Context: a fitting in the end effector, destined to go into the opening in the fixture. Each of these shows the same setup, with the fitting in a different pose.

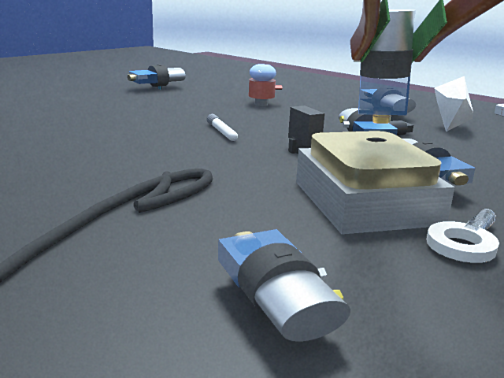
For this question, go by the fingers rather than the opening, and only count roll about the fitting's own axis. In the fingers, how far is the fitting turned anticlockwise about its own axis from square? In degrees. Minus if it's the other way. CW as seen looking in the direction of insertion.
-16
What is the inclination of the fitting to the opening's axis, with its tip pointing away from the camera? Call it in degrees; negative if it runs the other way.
+2
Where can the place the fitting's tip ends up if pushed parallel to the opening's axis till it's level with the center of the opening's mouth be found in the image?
(378, 140)
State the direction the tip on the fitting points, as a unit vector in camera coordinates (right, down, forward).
[0.02, 0.92, 0.39]

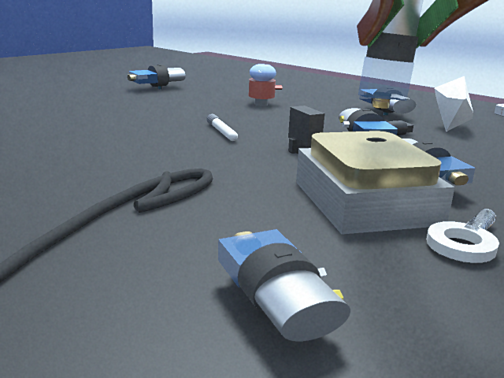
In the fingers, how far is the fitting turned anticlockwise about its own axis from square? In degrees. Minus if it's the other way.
+3
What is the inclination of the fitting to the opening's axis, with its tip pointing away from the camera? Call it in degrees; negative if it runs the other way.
-5
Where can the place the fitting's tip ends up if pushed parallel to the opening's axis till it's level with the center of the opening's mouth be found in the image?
(376, 138)
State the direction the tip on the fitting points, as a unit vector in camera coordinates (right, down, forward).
[-0.12, 0.94, 0.31]

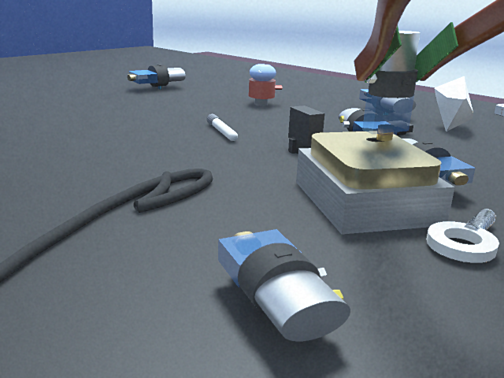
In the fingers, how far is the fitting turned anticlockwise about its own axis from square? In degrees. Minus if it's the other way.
+12
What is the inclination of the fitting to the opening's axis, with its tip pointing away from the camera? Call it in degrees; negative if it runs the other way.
0
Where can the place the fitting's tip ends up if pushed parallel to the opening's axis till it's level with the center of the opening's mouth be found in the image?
(384, 139)
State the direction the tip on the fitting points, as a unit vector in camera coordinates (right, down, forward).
[-0.04, 0.93, 0.37]

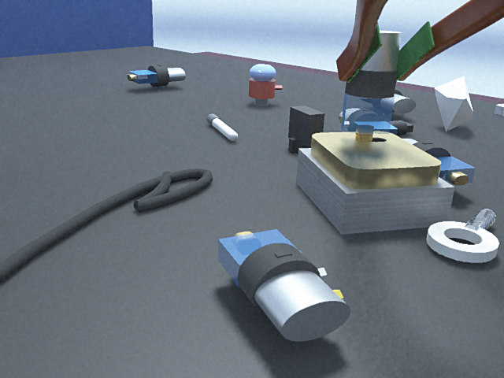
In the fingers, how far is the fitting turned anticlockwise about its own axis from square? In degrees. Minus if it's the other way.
-14
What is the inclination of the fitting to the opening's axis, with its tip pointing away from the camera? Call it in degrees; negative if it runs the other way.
0
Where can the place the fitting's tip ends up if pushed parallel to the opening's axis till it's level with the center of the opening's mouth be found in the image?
(363, 140)
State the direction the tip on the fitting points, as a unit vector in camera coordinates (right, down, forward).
[-0.04, 0.93, 0.37]

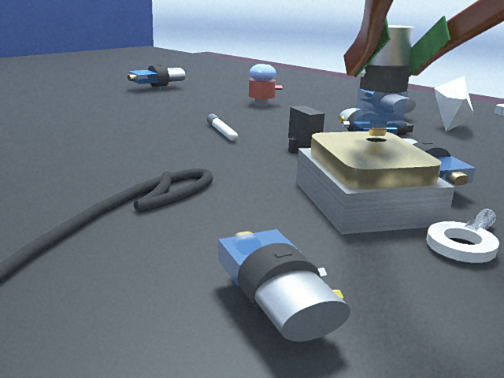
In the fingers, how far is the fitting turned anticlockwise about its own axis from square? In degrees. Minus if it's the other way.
0
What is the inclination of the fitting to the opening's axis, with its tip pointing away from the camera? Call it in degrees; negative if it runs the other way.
0
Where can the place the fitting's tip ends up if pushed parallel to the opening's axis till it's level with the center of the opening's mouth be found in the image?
(376, 139)
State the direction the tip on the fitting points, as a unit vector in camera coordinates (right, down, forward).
[-0.04, 0.93, 0.37]

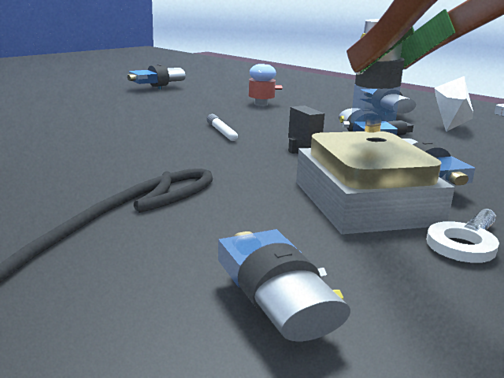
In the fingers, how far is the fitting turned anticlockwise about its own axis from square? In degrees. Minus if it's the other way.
0
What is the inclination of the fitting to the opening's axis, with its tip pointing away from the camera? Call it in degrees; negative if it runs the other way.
+2
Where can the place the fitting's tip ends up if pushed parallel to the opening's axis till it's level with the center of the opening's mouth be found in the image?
(371, 141)
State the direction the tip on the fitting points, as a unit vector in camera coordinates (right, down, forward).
[-0.02, 0.92, 0.40]

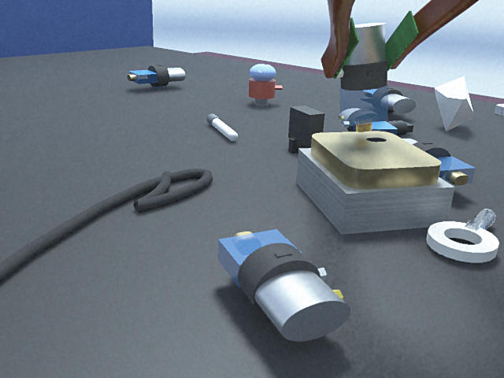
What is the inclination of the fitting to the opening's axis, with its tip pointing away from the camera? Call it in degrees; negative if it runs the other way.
+3
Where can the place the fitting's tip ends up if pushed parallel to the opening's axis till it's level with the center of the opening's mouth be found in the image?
(363, 134)
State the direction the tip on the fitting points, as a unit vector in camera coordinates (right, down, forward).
[0.09, 0.92, 0.39]
